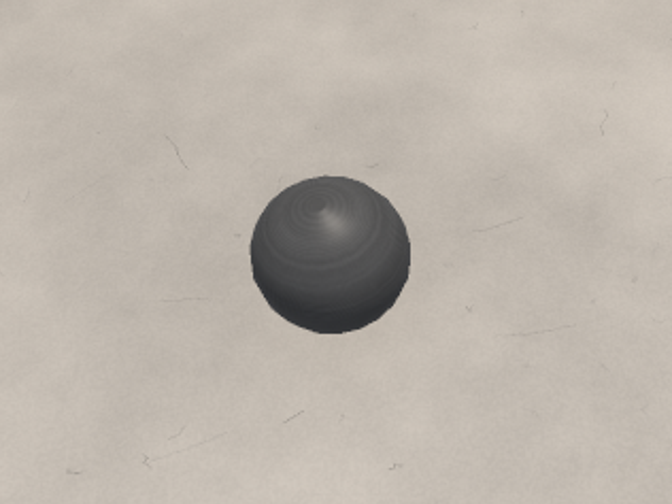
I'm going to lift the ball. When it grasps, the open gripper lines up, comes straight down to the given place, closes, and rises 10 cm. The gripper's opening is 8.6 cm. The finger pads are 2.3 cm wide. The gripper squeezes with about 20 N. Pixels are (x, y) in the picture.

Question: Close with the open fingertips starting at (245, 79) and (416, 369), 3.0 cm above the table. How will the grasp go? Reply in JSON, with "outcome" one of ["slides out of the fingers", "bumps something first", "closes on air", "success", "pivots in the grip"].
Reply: {"outcome": "slides out of the fingers"}
